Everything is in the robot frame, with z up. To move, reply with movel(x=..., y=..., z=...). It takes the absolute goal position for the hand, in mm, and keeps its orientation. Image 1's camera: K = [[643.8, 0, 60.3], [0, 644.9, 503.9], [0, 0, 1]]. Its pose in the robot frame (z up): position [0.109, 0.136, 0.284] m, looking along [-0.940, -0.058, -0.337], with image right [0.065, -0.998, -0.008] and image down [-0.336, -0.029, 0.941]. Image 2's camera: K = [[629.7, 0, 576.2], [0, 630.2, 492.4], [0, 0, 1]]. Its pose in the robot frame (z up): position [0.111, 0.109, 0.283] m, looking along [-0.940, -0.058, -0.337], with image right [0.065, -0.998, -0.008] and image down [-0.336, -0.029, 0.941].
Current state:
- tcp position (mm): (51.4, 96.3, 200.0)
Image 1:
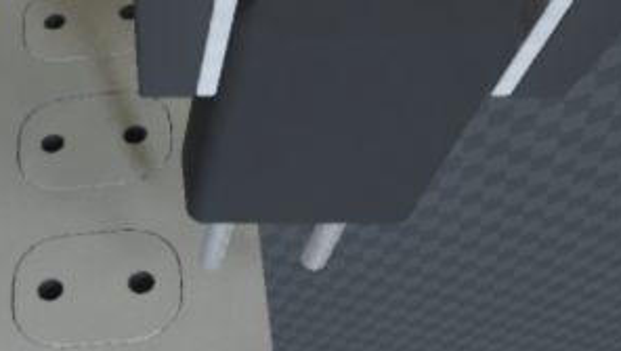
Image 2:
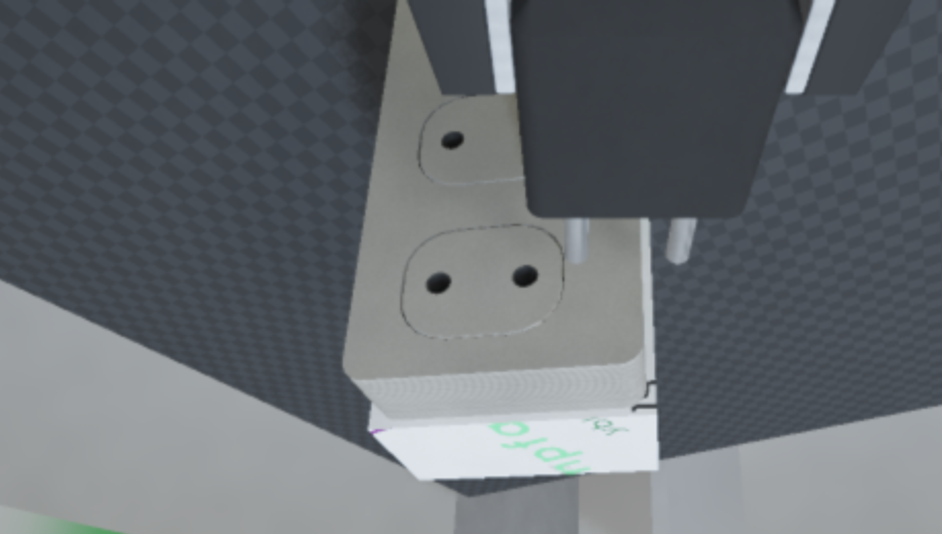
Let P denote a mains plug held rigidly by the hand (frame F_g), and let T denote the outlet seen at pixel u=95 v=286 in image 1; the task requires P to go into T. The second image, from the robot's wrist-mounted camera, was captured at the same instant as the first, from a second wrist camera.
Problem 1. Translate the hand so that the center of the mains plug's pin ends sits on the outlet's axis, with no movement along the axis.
movel(x=45.3, y=127.1, z=194.4)

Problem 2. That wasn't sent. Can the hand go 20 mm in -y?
movel(x=51.4, y=76.3, z=200.0)
